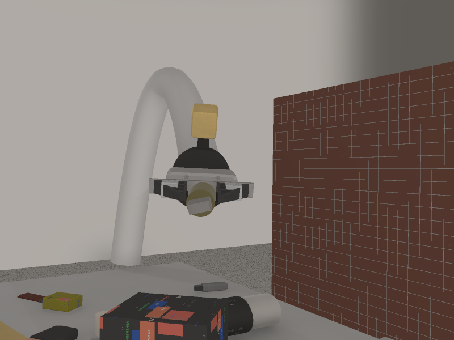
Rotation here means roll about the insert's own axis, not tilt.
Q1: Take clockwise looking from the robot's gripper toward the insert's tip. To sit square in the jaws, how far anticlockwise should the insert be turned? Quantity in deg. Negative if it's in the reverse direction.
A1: 15
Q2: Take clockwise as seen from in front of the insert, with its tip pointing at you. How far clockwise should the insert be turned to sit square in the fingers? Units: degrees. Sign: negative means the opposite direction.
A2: 15
